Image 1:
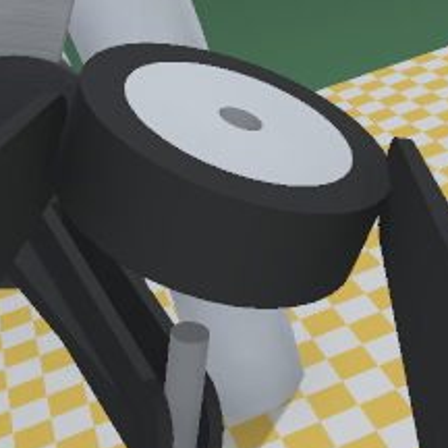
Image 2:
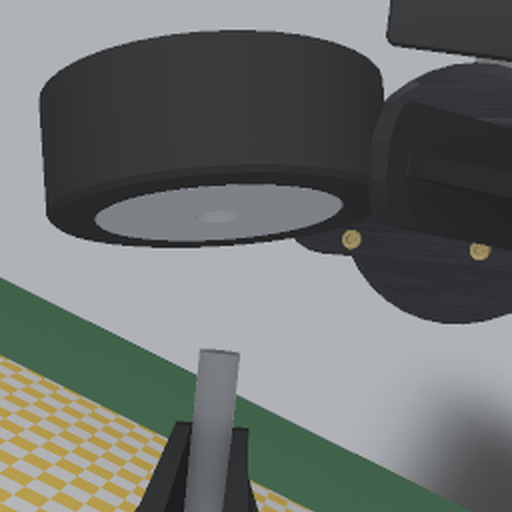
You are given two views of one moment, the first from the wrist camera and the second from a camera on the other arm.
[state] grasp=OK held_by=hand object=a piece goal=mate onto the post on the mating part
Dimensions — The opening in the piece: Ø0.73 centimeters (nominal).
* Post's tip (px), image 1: (190, 332)
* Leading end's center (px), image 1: (206, 209)
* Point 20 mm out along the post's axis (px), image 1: (202, 226)
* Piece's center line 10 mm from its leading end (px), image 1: (225, 158)
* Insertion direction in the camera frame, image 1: [-0.13, 0.93, 0.34]
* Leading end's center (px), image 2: (219, 216)
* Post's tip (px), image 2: (219, 351)
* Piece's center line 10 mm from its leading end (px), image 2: (214, 150)
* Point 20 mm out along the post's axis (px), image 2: (232, 225)
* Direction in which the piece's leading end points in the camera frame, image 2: [0.06, 1.00, 0.02]
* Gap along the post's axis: 21 mm
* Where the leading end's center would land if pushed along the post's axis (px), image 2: (205, 352)
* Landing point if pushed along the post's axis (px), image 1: (193, 318)
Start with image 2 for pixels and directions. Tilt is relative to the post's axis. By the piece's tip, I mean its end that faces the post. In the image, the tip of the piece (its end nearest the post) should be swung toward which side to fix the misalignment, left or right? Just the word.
left
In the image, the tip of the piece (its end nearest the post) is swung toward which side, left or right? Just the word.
right
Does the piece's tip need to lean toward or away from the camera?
It needs to lean away from the camera.
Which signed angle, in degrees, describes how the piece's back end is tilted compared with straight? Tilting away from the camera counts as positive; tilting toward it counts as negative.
+10°
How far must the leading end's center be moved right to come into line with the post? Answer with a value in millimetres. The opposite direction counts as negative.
+2
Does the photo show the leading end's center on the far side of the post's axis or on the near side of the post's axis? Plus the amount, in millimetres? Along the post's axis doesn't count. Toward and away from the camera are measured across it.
4 mm to the near side
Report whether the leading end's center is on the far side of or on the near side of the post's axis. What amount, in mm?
4 mm to the near side
